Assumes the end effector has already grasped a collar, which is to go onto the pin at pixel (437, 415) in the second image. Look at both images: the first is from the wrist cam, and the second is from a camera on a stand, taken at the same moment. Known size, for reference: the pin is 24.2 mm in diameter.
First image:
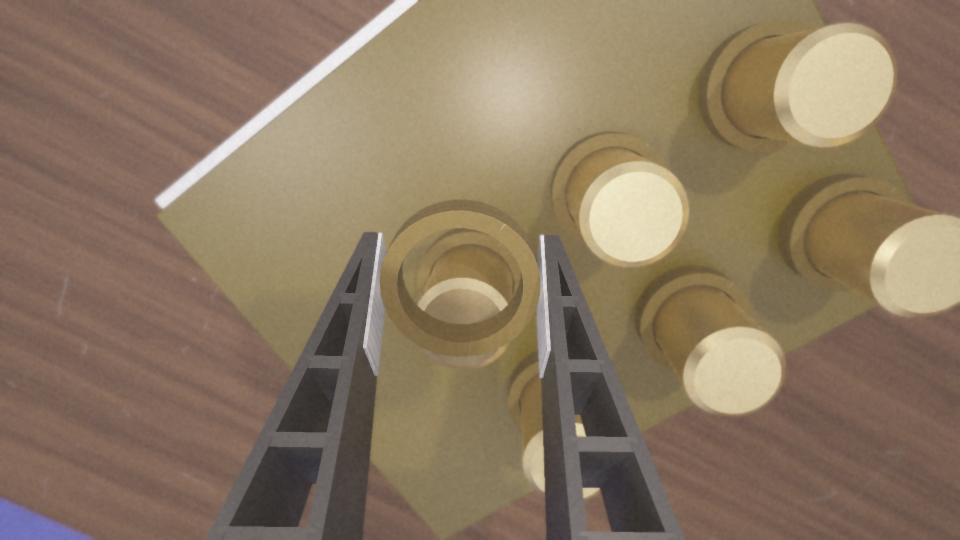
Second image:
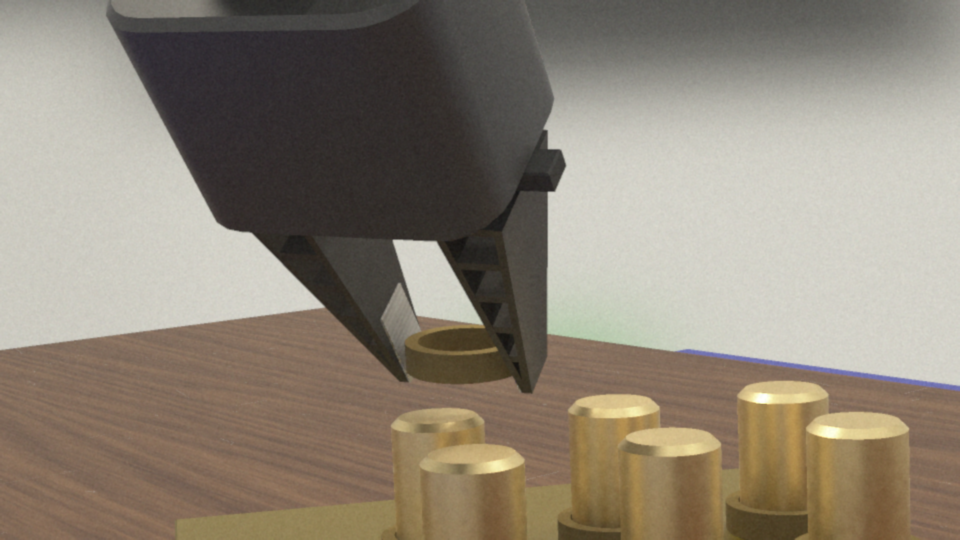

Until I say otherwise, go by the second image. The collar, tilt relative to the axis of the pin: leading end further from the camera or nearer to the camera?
further
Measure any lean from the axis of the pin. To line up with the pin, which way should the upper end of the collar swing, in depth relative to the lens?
Away from the lens
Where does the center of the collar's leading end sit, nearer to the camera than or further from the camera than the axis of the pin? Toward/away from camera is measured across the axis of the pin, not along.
further
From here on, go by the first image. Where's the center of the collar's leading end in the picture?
(461, 272)
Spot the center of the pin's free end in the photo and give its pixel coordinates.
(462, 328)
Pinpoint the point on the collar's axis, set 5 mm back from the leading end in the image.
(460, 281)
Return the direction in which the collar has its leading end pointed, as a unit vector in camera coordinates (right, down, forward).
[0.01, -0.39, 0.92]
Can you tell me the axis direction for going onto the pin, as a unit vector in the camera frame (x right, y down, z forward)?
[0.05, -0.31, 0.95]
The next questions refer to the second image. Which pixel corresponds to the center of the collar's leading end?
(466, 368)
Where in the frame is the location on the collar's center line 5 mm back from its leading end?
(465, 349)
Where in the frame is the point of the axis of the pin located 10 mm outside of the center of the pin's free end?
(435, 377)
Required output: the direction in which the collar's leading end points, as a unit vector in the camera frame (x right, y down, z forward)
[0.04, 0.98, 0.20]
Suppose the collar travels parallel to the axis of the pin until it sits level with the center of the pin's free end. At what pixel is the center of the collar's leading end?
(467, 403)
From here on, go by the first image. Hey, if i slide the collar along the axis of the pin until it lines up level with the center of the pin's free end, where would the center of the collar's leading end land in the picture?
(465, 259)
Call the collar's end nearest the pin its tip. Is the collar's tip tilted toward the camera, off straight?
Yes.
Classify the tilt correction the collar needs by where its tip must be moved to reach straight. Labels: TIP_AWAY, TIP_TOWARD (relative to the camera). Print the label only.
TIP_AWAY
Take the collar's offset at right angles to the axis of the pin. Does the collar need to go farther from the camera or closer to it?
Farther from the camera, by 17.0 mm.
